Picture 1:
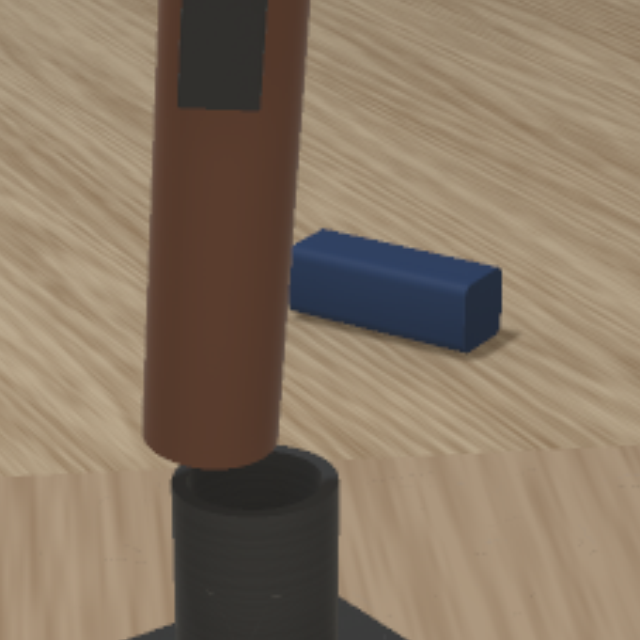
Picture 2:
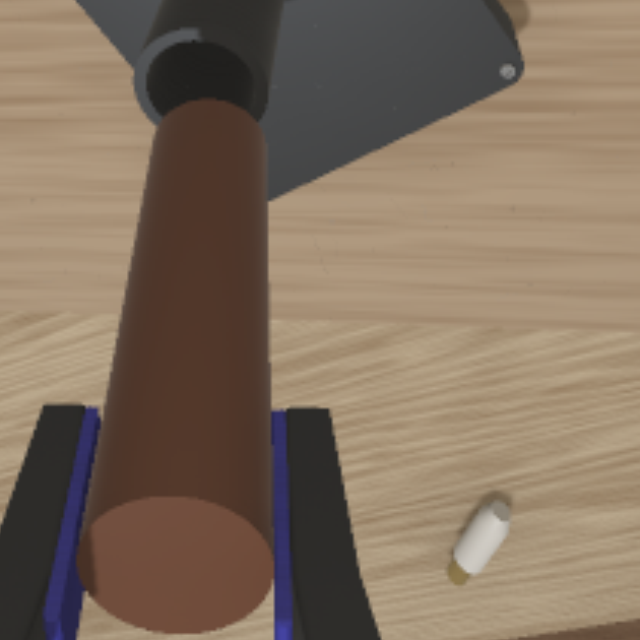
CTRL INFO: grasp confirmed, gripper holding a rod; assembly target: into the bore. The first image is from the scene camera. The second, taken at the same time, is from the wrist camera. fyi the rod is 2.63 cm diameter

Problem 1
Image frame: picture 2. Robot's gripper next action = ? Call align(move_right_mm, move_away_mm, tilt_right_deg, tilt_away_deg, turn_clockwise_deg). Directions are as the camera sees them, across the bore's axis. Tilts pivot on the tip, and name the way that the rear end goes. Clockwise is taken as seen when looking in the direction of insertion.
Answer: align(-5.5, -7.4, -5, 5, 0)
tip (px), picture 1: [210, 433]
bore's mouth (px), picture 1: [254, 479]
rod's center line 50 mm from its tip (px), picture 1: [223, 195]
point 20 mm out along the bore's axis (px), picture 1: [253, 385]
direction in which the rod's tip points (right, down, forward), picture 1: [-0.02, 0.81, 0.58]
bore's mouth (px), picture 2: [200, 88]
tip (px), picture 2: [209, 148]
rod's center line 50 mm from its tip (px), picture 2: [196, 306]
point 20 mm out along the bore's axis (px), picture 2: [186, 139]
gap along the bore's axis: 11.8 mm
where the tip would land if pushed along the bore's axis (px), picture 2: [216, 118]
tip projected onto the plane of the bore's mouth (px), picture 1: [211, 488]

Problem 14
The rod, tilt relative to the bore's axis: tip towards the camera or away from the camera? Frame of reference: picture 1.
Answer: away
